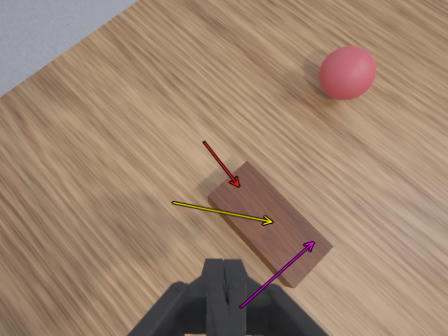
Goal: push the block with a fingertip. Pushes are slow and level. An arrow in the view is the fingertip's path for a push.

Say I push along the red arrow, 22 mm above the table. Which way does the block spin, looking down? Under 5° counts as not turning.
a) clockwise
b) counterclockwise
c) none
c
